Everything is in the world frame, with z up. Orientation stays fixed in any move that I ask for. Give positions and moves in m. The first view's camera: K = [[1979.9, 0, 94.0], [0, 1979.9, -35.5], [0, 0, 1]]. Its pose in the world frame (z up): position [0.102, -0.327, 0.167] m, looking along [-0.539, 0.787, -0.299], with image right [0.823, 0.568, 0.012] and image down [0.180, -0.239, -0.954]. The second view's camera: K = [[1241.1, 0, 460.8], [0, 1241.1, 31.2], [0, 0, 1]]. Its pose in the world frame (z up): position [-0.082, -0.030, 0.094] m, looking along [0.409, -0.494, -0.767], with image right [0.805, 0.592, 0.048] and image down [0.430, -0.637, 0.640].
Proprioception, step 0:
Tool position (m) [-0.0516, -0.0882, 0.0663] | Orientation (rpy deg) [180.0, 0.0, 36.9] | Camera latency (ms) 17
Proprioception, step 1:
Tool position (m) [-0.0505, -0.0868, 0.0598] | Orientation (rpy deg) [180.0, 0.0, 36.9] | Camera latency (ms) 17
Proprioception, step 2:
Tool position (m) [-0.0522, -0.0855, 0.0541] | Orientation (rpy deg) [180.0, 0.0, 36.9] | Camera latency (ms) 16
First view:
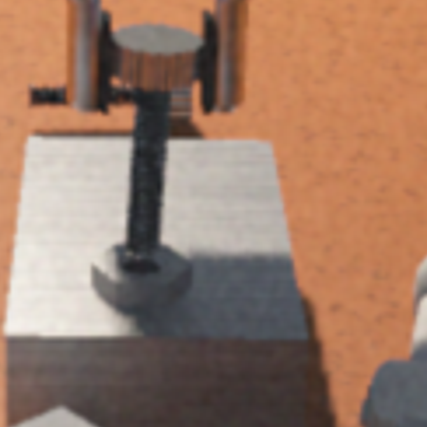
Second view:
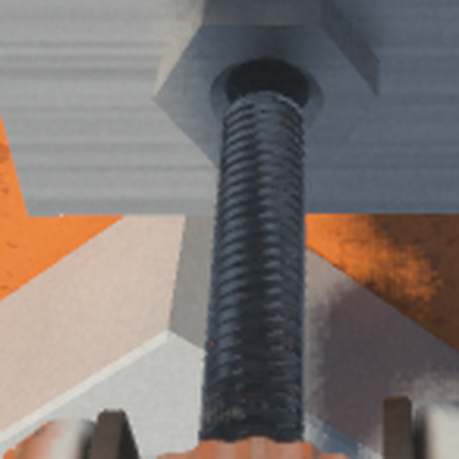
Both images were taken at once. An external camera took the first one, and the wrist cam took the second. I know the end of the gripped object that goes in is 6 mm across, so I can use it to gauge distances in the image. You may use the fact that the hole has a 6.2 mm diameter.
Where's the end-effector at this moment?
[-0.0522, -0.0855, 0.0541]
